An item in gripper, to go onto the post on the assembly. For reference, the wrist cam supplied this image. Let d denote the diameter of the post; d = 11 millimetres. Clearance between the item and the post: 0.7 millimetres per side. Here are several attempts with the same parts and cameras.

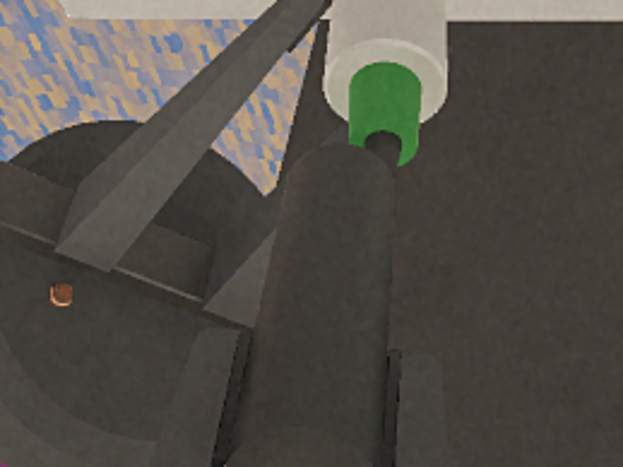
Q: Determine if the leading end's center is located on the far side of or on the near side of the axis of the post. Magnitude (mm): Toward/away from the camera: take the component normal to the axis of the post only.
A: near side, 1 mm
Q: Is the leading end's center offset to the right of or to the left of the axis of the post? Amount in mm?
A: left, 5 mm
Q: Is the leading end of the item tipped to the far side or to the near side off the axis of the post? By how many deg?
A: far side, 13°
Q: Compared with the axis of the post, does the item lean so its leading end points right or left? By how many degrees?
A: right, 2°
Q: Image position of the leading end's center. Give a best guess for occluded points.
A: (341, 189)
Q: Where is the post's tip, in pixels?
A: (381, 184)

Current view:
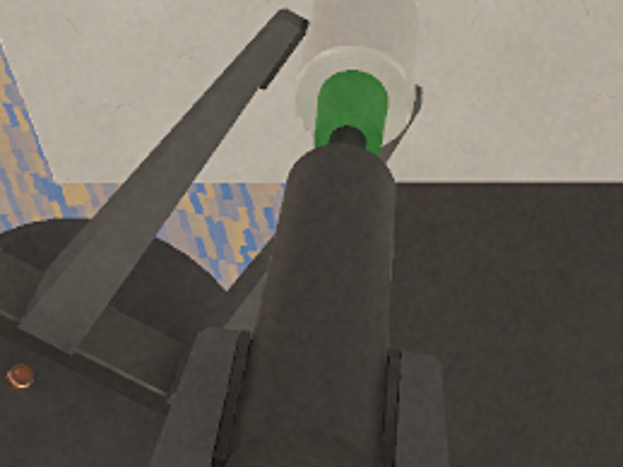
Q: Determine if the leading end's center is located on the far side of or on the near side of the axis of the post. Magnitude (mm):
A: 0 mm
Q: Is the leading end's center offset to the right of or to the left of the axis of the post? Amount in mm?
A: 0 mm
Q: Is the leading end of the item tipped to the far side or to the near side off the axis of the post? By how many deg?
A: 0°
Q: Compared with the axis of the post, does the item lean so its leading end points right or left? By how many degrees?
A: 0°
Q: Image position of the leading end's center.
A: (341, 189)
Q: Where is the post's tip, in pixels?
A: (343, 172)

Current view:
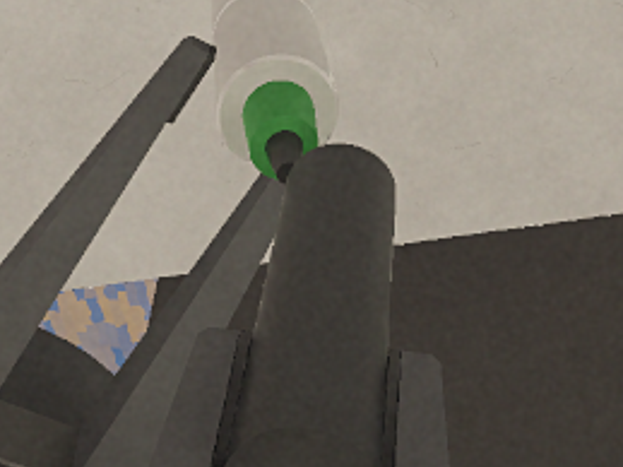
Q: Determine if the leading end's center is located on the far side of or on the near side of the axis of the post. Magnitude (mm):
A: far side, 2 mm
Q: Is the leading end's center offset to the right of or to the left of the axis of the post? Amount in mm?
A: right, 6 mm
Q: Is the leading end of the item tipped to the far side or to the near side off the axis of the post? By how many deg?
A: near side, 4°
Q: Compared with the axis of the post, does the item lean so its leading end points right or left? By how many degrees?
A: right, 13°
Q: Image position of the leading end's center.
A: (341, 189)
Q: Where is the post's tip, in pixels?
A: (288, 173)

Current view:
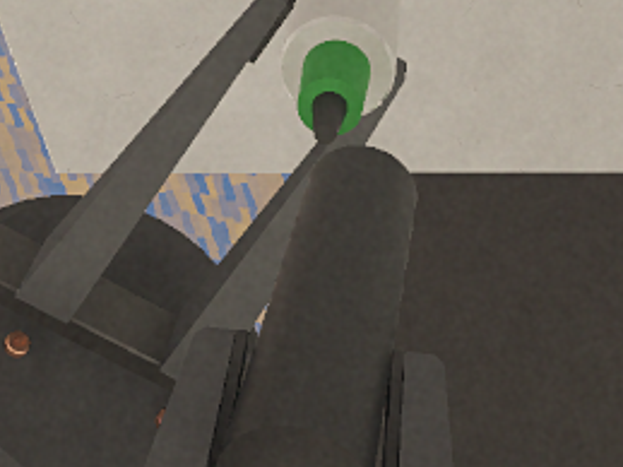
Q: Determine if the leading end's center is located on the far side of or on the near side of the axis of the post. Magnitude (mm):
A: far side, 1 mm
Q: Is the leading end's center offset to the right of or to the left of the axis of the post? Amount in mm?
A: right, 6 mm
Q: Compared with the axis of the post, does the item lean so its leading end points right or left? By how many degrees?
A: right, 4°
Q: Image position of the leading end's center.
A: (362, 191)
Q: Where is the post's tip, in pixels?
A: (324, 134)

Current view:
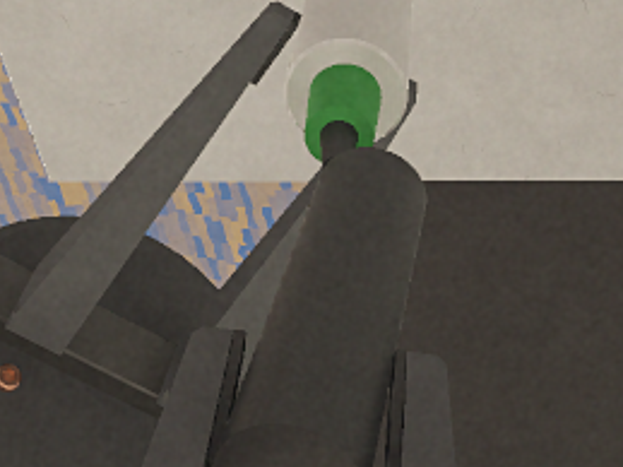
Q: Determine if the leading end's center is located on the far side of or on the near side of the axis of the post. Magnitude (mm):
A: far side, 3 mm
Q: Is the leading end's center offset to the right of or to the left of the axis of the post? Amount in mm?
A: right, 5 mm
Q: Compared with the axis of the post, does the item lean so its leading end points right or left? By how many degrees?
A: right, 7°
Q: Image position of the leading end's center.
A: (372, 193)
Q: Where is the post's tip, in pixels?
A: (334, 168)

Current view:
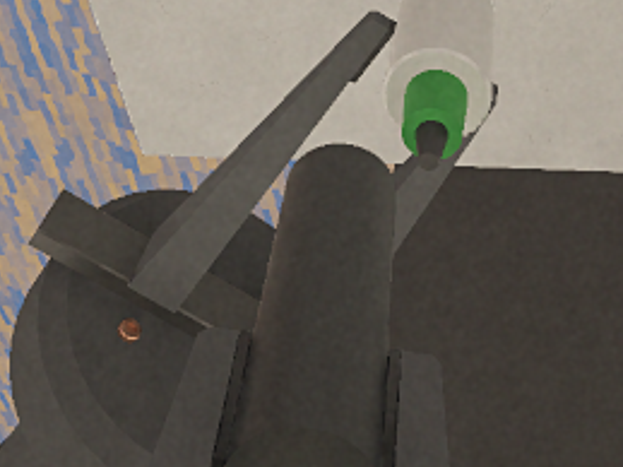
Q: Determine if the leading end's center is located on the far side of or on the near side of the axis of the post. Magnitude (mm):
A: near side, 8 mm
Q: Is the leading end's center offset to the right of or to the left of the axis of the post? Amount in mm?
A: left, 12 mm
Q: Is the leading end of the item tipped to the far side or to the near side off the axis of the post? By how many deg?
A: far side, 2°
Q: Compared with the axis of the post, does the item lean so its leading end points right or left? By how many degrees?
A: left, 4°
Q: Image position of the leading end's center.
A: (341, 189)
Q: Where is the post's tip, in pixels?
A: (428, 161)

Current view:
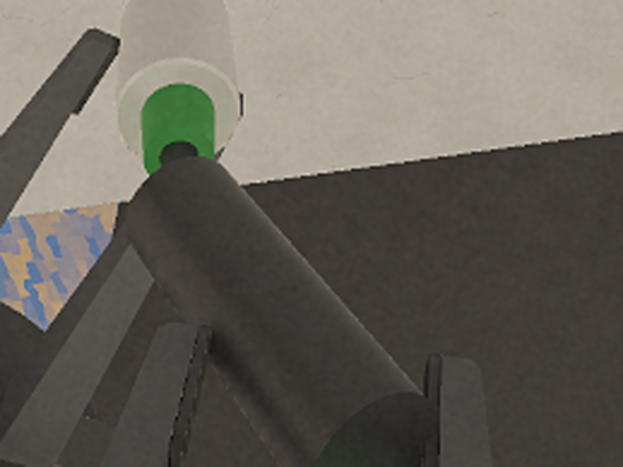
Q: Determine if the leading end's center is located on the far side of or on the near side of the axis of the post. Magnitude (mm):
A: near side, 1 mm
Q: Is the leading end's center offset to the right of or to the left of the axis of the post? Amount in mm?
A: 0 mm
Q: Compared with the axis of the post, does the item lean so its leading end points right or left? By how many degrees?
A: left, 22°
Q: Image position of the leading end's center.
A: (179, 206)
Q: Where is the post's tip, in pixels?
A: (179, 188)

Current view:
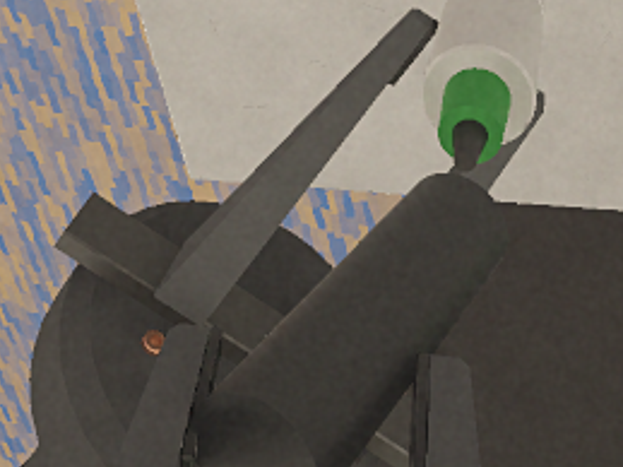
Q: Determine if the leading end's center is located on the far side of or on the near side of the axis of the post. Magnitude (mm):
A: 0 mm
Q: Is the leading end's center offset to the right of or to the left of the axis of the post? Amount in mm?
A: right, 1 mm
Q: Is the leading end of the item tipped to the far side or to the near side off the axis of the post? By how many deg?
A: far side, 1°
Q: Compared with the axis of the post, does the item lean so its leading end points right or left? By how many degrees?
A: right, 18°
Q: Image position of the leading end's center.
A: (457, 224)
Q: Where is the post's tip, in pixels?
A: (464, 162)
